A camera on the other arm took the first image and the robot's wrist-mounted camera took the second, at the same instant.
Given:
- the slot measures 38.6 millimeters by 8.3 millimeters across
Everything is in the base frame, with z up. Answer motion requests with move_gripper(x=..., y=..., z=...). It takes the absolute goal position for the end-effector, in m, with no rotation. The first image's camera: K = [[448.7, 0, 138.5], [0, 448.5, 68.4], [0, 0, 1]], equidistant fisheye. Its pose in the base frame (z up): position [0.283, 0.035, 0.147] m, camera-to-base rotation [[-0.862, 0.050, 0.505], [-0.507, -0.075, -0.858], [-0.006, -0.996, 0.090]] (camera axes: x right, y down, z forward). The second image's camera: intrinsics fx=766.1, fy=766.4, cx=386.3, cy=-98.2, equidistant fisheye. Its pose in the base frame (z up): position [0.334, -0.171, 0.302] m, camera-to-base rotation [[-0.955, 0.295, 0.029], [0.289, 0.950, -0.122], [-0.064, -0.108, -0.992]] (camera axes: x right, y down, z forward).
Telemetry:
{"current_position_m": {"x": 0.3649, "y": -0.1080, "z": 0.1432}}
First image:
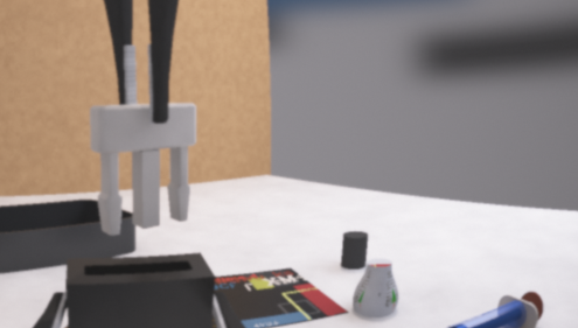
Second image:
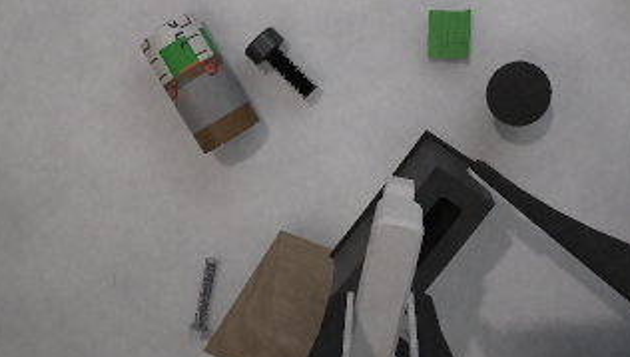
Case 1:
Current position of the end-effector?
{"x": 0.3649, "y": -0.1080, "z": 0.1432}
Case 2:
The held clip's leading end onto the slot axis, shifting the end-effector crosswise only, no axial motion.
move_gripper(x=0.3611, y=-0.0956, z=0.1418)
